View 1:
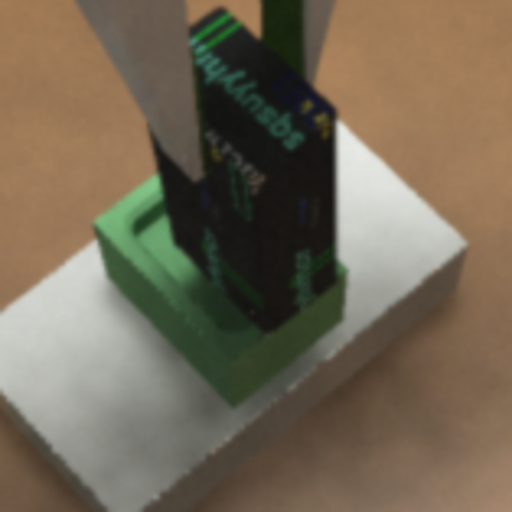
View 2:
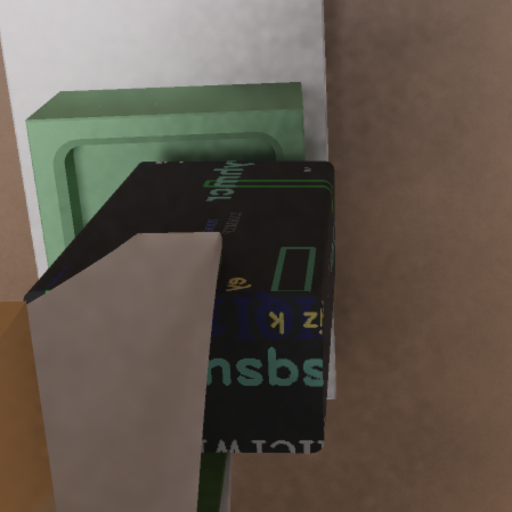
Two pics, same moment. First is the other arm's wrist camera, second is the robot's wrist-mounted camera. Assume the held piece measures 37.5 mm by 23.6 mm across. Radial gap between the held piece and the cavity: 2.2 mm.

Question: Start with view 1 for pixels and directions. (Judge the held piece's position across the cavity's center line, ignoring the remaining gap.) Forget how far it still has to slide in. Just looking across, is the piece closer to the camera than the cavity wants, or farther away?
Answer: closer
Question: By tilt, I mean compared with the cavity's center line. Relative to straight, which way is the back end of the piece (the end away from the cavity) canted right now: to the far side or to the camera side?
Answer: Far side
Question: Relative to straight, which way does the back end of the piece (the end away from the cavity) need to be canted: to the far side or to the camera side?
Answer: Camera side
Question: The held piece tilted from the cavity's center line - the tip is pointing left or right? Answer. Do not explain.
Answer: Right
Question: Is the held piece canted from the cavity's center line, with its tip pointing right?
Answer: Yes
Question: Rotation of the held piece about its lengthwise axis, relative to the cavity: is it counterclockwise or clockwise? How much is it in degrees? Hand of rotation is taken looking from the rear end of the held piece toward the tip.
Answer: Clockwise, 1 degree
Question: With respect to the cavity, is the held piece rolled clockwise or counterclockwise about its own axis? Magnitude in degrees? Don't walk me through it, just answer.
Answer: Clockwise, 1 degree
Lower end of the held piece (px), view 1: (254,260)
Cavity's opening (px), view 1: (219,244)
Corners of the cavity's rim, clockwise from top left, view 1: (124,223), (207,159), (315,266), (231,333)
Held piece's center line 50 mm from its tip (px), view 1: (237,114)
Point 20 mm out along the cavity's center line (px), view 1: (215,197)
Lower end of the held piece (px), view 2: (237,219)
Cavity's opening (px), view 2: (174,210)
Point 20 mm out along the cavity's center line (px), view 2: (160,249)
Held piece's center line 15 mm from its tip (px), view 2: (226,249)
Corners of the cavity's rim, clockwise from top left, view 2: (59,148), (274,139), (281,269), (78,279)
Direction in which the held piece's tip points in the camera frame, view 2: [0.03, -0.32, 0.95]
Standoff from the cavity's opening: 8.2 mm
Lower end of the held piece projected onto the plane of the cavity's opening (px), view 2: (239,205)
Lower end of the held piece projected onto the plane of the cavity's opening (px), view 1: (255,277)
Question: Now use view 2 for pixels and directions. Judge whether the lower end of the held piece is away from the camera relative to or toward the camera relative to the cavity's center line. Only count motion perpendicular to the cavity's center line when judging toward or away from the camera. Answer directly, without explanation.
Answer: Toward
